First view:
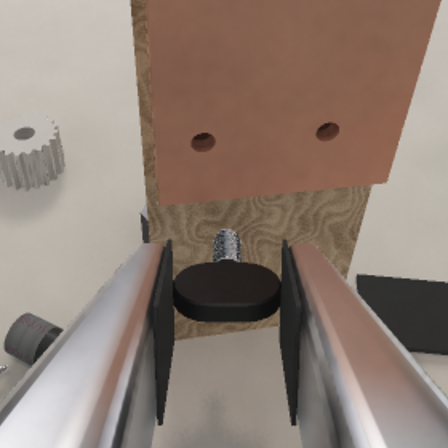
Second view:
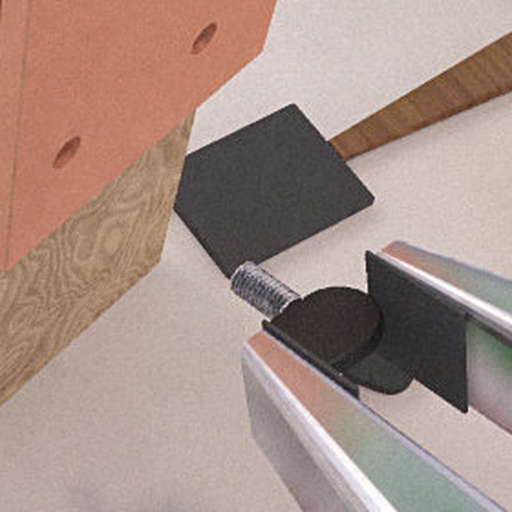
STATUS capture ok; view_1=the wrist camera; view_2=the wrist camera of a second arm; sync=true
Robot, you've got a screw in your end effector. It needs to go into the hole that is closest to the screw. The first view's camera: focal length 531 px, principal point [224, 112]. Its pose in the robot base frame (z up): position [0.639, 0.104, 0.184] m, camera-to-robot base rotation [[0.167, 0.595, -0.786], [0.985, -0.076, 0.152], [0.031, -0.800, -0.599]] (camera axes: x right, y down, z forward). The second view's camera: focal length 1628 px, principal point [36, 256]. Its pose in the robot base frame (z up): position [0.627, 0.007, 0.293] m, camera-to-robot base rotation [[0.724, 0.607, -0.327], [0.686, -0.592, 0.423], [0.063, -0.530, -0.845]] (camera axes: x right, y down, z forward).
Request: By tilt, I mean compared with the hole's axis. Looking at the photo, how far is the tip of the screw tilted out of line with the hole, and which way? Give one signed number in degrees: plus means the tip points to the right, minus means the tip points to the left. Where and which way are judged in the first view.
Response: 6°
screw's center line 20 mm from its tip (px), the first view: [227, 307]
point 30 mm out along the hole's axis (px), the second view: [226, 280]
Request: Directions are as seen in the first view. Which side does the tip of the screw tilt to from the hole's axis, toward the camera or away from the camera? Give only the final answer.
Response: away
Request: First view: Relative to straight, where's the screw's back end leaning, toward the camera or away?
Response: It's leaning toward the camera.
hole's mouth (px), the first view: [203, 142]
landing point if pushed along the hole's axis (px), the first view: [203, 130]
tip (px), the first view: [227, 240]
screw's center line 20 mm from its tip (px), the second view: [346, 350]
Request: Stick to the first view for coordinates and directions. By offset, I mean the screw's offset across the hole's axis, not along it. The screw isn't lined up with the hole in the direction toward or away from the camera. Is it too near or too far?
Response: Too near
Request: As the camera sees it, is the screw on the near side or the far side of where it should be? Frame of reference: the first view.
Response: the near side
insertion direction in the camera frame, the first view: [-0.17, -0.60, 0.79]
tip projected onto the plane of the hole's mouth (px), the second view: [68, 138]
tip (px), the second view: [242, 277]
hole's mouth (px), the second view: [67, 152]
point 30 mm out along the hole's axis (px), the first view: [224, 243]
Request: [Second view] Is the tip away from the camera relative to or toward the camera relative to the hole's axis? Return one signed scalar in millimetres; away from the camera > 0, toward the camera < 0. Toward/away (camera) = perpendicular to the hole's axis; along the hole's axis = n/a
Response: -3.1
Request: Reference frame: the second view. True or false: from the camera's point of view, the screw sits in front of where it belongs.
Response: True
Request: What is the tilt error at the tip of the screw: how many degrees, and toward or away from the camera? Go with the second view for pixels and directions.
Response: 24° away from the camera
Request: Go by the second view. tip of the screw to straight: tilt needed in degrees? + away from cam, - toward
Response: -24°
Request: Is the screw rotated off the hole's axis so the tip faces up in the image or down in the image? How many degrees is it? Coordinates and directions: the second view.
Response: down, 2°
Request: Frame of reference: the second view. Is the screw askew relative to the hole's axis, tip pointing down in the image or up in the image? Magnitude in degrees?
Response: down, 2°
